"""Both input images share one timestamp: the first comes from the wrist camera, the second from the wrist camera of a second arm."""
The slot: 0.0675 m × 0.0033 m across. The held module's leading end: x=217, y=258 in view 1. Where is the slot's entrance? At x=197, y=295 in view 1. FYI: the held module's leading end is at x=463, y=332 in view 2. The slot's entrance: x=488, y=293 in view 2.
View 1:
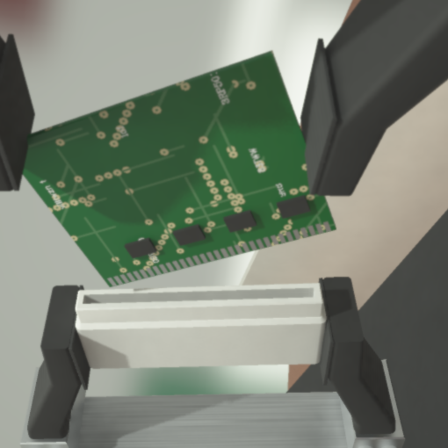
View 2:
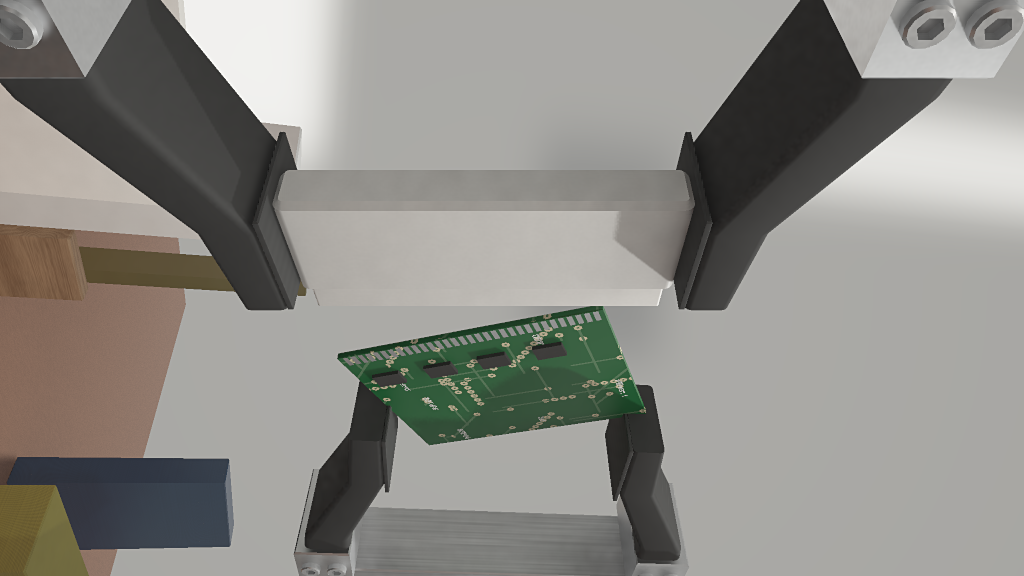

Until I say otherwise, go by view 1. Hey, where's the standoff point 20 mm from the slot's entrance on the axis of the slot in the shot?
x=193, y=251
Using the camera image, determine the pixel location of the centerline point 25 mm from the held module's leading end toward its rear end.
x=181, y=195
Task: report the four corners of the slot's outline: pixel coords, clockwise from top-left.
x=83, y=294, x=314, y=287, x=315, y=297, x=82, y=303
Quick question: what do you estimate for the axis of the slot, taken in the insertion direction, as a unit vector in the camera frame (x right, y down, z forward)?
[0.07, 0.71, 0.70]
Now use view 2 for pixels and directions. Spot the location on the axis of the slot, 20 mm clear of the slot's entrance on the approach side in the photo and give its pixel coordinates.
x=490, y=344
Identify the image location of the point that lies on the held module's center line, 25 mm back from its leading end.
x=498, y=381
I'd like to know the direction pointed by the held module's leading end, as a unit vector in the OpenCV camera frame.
[-0.32, -0.55, -0.77]
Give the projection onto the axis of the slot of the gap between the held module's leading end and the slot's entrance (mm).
15.8 mm
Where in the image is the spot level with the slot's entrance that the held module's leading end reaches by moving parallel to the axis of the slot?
x=459, y=290
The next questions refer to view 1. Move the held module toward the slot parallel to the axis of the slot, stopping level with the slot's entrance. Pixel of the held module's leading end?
x=219, y=293
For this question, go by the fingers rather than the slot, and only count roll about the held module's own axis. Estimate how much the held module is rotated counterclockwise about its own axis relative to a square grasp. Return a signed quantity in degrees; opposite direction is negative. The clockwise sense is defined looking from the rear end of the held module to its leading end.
-1.0
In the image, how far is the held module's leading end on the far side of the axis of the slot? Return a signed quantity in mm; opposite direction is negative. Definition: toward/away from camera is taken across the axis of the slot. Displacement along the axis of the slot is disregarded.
0.4
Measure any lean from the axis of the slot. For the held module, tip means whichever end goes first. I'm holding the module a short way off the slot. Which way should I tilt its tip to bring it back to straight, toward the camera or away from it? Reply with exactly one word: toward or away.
away
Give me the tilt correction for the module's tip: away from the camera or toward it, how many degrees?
Away from the camera, 3.2°
